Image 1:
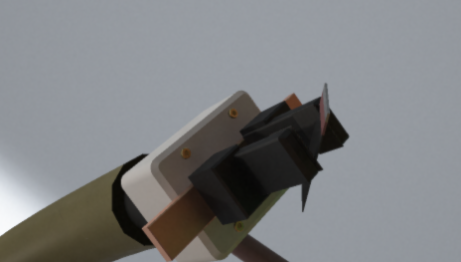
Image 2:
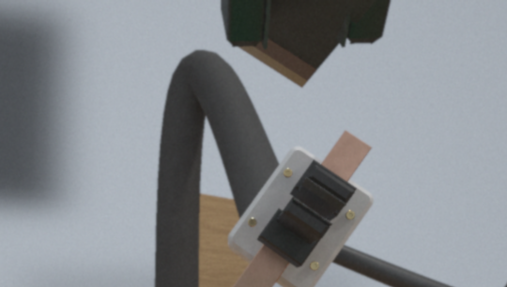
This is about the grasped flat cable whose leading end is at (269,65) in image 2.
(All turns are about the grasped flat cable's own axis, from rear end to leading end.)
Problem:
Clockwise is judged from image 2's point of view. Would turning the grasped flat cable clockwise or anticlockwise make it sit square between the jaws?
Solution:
anticlockwise
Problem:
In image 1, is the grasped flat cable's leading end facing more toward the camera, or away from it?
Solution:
toward
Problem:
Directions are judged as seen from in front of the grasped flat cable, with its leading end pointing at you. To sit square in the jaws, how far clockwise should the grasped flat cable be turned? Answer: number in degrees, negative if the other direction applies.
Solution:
33
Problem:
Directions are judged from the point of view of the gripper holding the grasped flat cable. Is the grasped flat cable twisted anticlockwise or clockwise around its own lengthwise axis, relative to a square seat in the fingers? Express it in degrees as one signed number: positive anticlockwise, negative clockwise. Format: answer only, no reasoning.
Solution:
-33
